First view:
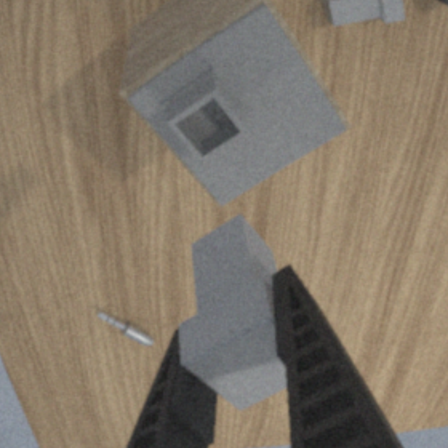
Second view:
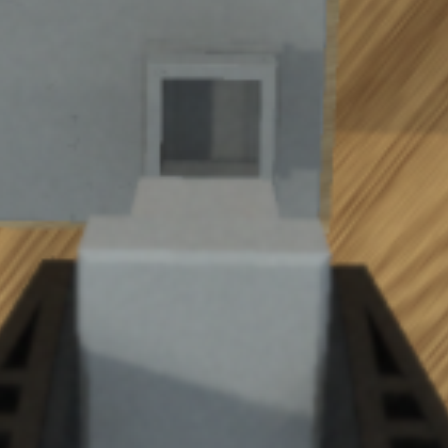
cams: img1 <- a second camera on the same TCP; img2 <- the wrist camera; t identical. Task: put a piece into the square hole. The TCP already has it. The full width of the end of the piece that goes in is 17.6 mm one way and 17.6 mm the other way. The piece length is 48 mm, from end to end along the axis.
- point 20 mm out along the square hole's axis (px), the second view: [211, 148]
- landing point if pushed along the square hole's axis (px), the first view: [210, 127]
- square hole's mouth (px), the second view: [211, 128]
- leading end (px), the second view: [204, 242]
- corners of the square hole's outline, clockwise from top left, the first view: [175, 124], [214, 97], [241, 132], [202, 157]
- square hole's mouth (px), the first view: [208, 128]
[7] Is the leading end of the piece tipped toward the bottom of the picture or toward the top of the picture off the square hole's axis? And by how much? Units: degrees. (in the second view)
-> 0°
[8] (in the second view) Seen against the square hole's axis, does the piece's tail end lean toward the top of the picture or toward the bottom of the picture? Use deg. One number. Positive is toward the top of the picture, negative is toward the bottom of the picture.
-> 0
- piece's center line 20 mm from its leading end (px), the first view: [240, 292]
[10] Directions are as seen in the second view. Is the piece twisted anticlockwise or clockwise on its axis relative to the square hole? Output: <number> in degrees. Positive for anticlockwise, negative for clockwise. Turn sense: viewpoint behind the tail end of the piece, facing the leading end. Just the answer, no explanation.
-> 0
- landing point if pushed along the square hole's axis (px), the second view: [206, 126]
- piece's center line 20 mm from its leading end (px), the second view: [203, 287]
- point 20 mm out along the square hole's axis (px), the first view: [211, 149]
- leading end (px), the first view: [232, 247]
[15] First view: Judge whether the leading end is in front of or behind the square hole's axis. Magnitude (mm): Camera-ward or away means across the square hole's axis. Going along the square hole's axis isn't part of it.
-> 0 mm
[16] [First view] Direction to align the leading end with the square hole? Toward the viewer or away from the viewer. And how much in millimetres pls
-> 0 mm
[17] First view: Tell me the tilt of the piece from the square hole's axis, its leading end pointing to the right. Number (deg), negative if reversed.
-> 0
